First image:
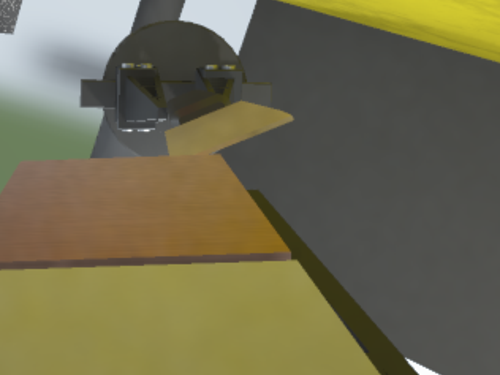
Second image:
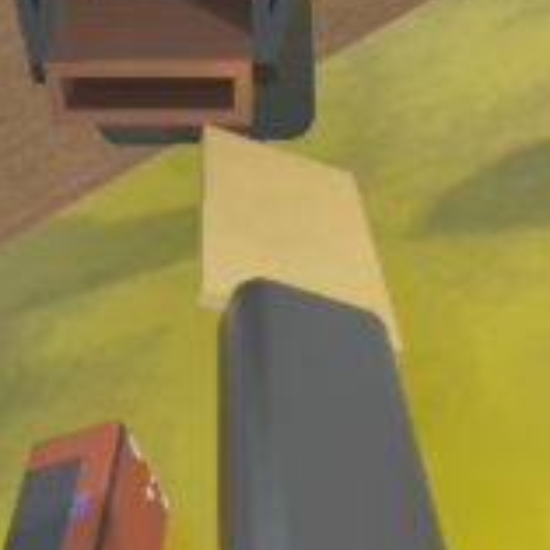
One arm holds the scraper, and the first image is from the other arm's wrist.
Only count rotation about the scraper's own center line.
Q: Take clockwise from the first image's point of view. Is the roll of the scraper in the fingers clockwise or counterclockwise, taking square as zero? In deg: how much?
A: 23.4° counterclockwise

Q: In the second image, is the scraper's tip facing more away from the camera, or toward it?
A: Away

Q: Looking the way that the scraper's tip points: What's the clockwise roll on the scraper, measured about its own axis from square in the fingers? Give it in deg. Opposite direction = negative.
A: 23.4

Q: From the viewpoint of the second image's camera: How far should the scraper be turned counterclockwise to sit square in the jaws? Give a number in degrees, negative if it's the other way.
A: 23.4

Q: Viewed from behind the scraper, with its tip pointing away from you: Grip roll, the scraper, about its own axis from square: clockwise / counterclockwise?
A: Clockwise
